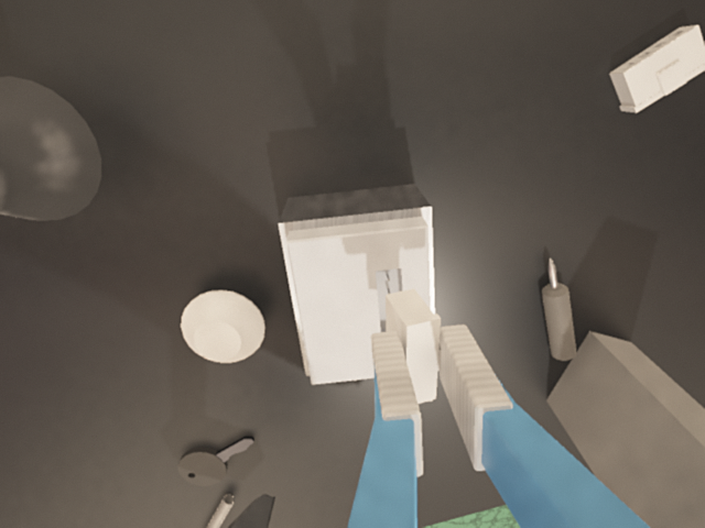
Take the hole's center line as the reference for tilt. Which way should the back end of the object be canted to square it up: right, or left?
It should be canted left.
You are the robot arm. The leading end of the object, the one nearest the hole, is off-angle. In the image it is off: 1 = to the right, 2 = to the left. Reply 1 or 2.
2
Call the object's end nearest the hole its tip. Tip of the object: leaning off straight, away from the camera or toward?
Toward
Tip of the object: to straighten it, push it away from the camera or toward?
Away
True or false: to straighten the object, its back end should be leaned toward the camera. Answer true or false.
true
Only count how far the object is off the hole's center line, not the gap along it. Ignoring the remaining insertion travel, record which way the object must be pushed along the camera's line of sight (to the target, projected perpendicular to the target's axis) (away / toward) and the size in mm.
Away, 5.0 mm
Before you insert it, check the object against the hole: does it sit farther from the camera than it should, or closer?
Closer
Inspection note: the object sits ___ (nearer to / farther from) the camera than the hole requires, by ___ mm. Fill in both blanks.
Nearer to, 5.0 mm
